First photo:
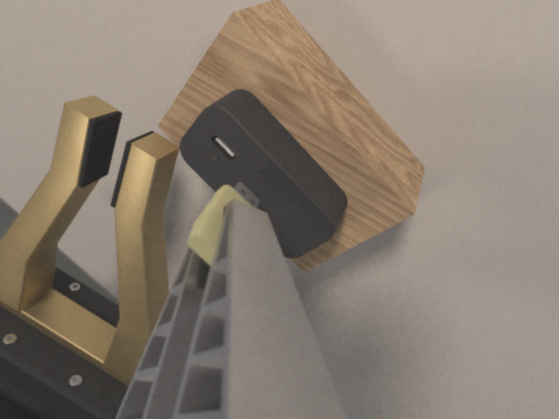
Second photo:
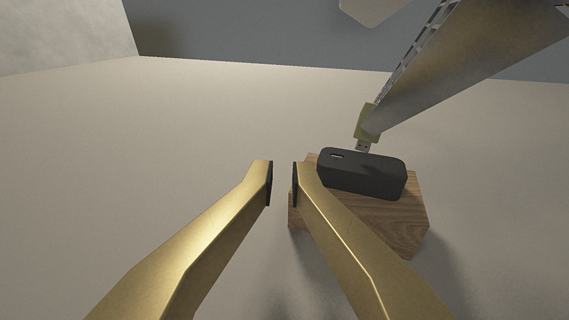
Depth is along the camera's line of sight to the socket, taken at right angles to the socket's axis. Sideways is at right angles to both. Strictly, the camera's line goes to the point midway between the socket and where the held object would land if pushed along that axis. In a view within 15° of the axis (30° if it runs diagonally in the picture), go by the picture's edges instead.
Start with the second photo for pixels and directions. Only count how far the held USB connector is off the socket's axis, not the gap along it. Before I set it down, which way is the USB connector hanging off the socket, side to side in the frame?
Right

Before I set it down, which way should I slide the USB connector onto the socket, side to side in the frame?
Left

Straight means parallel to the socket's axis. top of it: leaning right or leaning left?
right

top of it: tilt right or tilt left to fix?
left

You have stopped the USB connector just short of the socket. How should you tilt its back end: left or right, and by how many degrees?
Left, 6°

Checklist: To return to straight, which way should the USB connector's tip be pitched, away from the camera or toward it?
The tip should be pitched 11° away from the camera.

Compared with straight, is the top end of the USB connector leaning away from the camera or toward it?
Away

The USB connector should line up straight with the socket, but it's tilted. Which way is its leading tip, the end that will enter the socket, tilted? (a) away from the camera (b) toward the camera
b
